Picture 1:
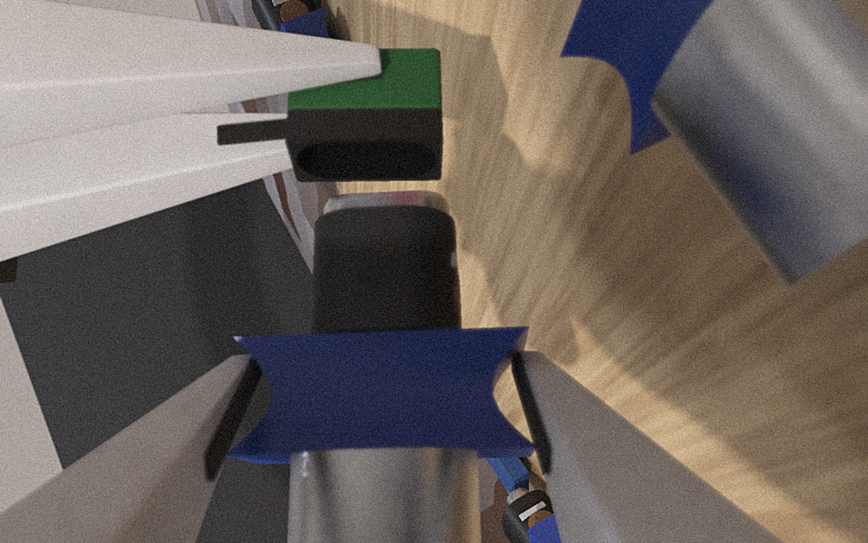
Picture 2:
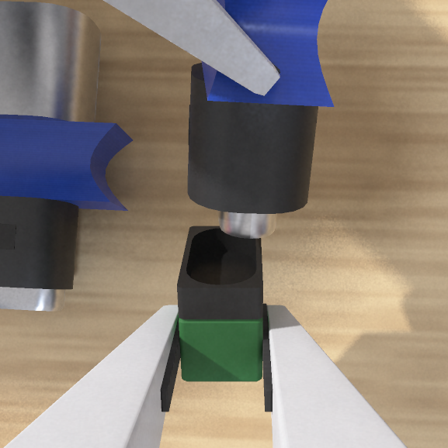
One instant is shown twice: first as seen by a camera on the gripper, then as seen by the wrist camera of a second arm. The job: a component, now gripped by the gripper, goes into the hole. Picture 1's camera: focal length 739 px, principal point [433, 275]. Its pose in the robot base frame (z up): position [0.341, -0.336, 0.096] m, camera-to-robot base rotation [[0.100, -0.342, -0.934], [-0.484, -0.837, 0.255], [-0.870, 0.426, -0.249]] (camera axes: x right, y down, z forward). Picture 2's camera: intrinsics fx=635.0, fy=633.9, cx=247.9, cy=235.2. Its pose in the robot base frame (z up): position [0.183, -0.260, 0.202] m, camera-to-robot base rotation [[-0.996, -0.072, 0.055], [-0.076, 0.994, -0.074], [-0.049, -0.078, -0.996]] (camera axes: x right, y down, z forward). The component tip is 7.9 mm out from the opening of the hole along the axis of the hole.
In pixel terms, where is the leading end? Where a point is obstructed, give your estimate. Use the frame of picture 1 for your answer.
[386, 203]
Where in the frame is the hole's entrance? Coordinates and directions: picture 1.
[366, 161]
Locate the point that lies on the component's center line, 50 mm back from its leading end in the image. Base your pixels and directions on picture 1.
[386, 432]
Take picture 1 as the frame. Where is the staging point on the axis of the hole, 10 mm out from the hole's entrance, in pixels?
[366, 201]
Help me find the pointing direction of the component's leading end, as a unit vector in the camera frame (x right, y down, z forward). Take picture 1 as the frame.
[-0.02, -0.95, 0.32]
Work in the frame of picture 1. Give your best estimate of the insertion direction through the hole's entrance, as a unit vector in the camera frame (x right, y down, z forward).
[-0.03, -0.92, 0.38]
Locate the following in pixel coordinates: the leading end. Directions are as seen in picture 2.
[244, 215]
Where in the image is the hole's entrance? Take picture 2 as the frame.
[222, 253]
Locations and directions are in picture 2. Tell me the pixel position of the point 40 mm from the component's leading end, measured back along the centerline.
[257, 33]
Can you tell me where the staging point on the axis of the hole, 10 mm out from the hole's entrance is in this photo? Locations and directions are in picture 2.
[222, 212]
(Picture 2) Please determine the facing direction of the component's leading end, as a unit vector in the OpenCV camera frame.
[-0.07, 0.91, 0.40]
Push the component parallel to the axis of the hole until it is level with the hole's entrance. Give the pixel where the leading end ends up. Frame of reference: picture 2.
[244, 246]
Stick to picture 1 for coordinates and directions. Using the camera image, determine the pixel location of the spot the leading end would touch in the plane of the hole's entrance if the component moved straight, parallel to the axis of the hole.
[386, 172]
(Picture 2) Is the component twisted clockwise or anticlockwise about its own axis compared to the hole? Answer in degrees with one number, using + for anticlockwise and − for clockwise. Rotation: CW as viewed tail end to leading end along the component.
5.2
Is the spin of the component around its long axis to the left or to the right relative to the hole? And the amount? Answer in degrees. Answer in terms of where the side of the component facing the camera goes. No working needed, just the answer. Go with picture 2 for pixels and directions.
Right, 5.2 degrees
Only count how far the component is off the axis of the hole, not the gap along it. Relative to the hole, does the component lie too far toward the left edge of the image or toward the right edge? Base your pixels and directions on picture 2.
It lies too far toward the right edge.
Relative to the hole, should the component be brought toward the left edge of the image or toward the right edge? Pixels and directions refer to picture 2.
It should be brought toward the left edge.
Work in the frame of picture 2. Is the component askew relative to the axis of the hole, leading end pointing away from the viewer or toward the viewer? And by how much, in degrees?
Away, 0.3 degrees
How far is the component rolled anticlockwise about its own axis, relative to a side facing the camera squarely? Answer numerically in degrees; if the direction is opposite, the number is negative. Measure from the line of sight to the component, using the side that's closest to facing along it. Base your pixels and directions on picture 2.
6.4
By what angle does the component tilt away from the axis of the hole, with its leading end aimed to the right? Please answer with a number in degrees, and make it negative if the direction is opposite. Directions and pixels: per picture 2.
-4.0
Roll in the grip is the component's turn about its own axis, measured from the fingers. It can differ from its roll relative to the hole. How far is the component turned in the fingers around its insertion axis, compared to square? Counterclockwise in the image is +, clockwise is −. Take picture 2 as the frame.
5.2°
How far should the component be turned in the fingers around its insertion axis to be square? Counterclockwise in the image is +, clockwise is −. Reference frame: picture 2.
-5.2°
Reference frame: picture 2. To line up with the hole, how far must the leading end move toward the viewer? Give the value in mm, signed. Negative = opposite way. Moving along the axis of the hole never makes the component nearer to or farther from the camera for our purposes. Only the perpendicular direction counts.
4.0
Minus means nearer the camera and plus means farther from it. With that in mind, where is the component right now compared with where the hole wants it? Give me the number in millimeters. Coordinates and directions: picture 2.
+4.0 mm
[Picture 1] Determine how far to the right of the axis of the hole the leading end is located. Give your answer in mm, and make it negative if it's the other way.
4.4
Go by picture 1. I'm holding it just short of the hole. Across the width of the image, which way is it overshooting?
To the right.
